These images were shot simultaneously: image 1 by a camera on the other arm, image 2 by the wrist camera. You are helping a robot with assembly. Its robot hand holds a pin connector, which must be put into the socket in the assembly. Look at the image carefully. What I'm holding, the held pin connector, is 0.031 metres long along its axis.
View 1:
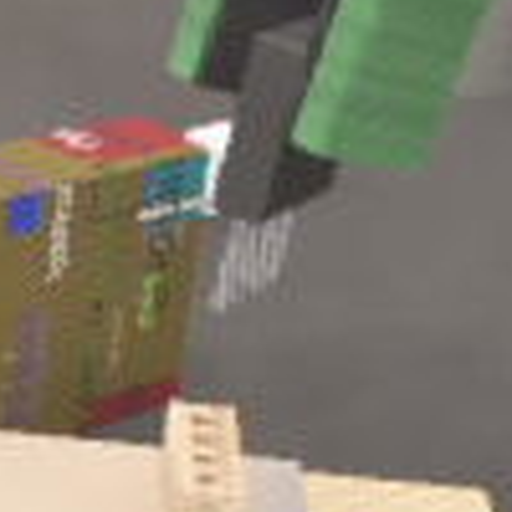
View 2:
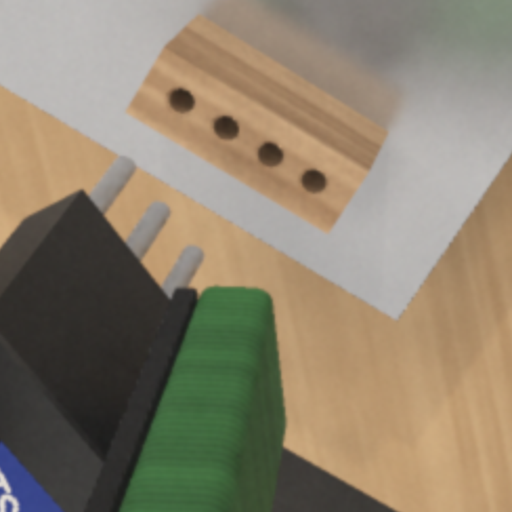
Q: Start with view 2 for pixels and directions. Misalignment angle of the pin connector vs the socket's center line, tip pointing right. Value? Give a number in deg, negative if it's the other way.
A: 2
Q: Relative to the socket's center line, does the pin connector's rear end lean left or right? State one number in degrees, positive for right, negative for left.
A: -2
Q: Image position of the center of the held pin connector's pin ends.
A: (176, 232)
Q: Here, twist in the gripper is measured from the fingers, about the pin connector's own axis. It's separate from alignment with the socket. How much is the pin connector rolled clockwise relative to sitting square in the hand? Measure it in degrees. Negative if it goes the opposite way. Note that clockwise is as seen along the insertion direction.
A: -31
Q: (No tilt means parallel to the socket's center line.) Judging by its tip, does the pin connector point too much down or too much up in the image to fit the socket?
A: up
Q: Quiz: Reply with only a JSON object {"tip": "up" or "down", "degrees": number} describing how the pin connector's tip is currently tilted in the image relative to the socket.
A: {"tip": "up", "degrees": 7}
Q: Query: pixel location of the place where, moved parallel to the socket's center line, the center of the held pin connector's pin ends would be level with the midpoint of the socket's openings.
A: (234, 155)
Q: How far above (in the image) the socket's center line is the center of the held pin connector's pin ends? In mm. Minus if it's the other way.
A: -1.4
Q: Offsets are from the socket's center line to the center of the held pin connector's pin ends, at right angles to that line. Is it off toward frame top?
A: No
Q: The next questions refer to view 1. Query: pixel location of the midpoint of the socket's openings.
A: (204, 448)
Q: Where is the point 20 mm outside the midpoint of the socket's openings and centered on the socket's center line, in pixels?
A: (227, 293)
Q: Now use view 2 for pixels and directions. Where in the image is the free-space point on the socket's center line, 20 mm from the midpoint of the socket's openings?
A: (192, 217)
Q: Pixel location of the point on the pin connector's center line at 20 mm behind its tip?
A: (99, 357)
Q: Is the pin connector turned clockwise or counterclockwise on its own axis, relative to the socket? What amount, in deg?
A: 27° clockwise
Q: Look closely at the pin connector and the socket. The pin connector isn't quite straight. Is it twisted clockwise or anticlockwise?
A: clockwise
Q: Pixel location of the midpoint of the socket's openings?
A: (247, 142)
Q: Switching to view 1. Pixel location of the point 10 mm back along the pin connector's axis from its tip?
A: (267, 213)
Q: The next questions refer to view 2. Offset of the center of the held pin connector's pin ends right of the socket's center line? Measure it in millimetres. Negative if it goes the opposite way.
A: -1.5
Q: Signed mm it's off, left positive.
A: 1.5 mm
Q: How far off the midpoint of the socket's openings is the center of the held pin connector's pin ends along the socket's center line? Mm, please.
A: 20.3 mm
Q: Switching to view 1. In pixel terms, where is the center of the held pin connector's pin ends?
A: (245, 294)
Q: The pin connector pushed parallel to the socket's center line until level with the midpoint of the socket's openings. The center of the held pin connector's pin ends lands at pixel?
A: (221, 451)
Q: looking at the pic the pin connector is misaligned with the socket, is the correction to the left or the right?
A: to the left
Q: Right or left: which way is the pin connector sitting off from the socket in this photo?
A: right
